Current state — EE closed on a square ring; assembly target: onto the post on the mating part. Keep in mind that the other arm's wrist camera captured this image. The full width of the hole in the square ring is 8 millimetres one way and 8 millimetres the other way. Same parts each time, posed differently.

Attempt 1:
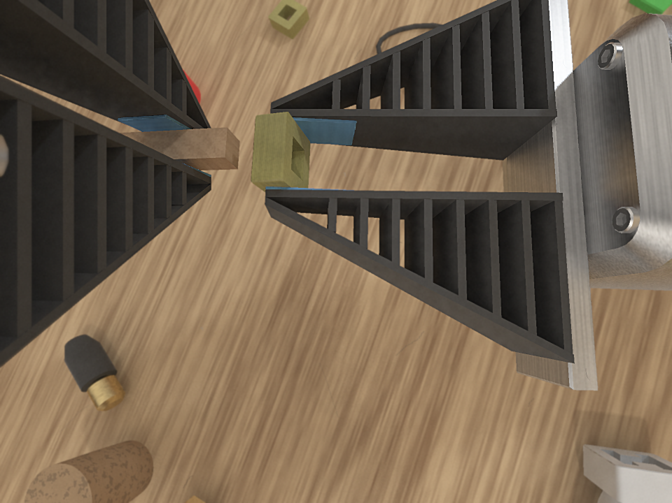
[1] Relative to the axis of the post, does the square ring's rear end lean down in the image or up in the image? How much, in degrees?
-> Up, 2°
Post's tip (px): [232, 149]
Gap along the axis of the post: 9 mm

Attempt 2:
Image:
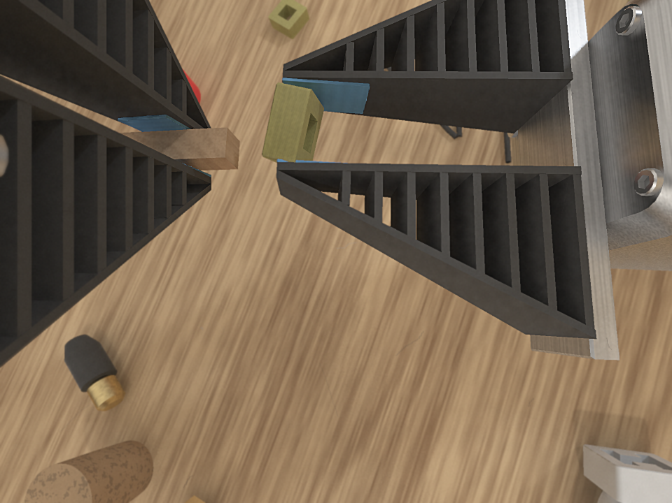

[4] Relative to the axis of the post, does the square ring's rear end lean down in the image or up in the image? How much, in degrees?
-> Down, 14°
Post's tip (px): [232, 149]
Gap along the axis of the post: 12 mm

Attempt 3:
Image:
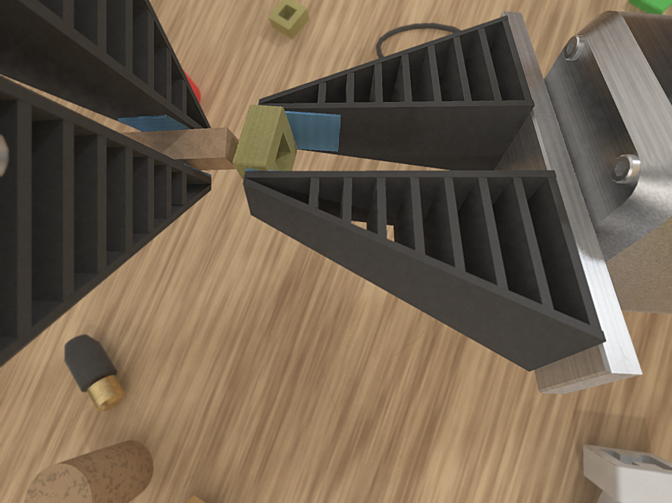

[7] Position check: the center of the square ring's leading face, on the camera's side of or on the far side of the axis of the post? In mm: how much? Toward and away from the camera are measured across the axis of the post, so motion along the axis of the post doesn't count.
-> Camera's side, 1 mm

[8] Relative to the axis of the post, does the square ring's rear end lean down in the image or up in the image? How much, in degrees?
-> Down, 7°
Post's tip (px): [232, 149]
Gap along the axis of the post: 5 mm

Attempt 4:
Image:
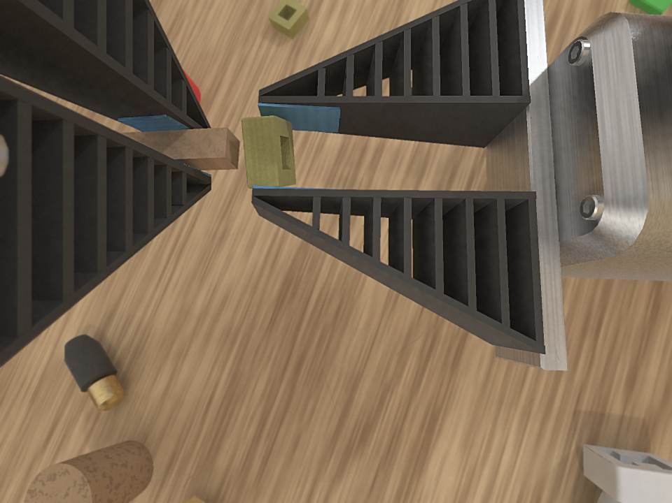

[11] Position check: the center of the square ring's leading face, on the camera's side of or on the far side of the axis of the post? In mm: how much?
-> Far side, 4 mm

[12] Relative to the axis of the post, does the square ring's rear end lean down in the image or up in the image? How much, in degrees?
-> Up, 1°
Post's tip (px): [232, 149]
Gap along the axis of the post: 4 mm

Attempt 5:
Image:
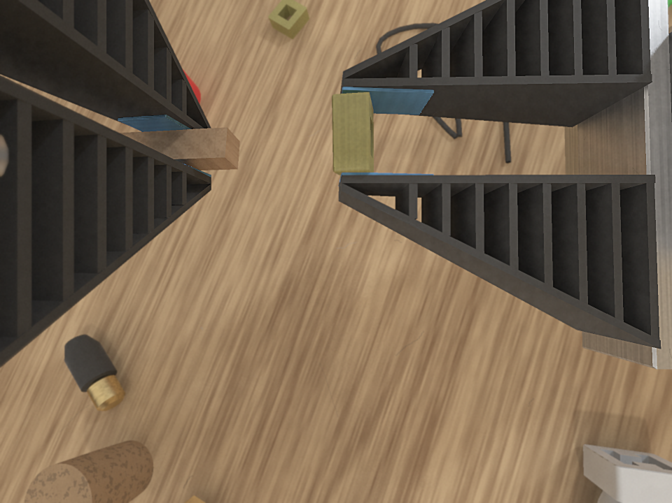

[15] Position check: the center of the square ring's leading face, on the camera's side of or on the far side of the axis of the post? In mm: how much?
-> Camera's side, 1 mm

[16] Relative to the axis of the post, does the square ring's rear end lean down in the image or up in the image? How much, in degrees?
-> 0°
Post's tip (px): [232, 149]
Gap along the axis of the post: 26 mm

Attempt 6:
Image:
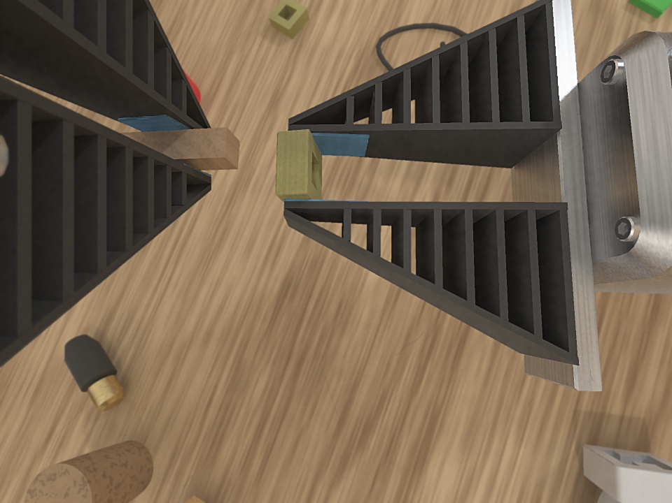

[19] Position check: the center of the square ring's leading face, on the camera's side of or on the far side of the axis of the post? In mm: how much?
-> Far side, 5 mm

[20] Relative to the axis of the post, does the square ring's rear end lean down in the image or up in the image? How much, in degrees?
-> Up, 1°
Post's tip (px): [232, 149]
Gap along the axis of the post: 11 mm
